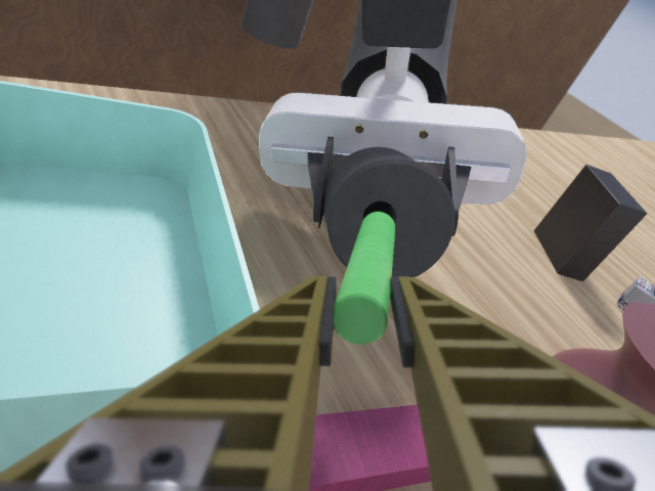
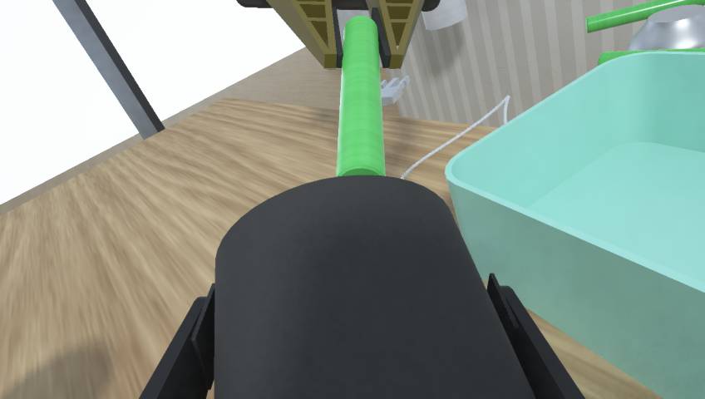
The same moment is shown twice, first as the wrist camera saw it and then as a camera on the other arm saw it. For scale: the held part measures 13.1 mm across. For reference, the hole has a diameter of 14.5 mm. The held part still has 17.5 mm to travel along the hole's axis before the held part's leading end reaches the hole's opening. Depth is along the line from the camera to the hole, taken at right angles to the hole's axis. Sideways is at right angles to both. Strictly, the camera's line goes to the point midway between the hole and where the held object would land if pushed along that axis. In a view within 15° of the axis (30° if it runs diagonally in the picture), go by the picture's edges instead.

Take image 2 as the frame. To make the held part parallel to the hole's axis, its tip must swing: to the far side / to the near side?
Far side

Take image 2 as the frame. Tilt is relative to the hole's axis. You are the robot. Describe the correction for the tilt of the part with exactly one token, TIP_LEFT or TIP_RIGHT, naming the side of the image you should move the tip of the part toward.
TIP_RIGHT

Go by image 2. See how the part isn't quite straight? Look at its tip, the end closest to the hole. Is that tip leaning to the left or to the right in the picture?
Left

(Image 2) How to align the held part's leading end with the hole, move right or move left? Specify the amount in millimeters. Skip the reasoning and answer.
Left, 3.4 mm

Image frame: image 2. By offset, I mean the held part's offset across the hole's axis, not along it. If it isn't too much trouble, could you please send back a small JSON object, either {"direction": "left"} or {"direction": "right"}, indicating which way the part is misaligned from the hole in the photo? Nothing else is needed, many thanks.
{"direction": "right"}
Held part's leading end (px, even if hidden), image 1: (378, 227)
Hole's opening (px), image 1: (379, 217)
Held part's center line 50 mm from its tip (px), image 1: (368, 273)
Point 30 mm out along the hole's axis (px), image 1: (392, 238)
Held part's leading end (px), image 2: (360, 184)
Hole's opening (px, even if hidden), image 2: (362, 241)
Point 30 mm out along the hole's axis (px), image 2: (339, 154)
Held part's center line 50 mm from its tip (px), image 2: (360, 76)
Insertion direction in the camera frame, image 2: [0.20, 0.74, -0.64]
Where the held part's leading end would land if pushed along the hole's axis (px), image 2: (376, 238)
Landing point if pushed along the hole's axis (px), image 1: (371, 216)

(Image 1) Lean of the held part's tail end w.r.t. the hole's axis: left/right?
Left

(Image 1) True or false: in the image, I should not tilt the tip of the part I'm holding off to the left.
False
